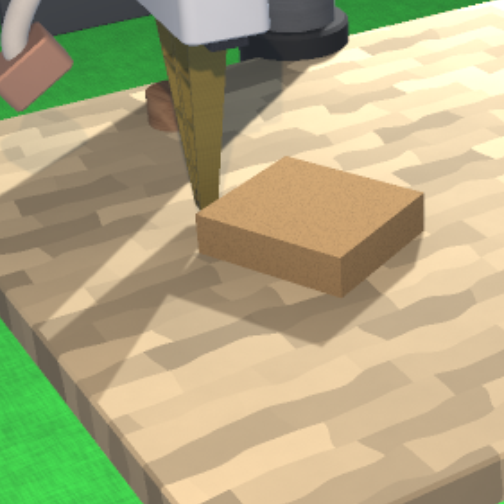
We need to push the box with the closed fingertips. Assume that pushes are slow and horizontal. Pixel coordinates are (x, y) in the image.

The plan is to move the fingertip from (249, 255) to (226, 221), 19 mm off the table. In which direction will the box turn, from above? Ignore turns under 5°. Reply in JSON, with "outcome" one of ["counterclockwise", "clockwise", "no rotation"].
{"outcome": "clockwise"}
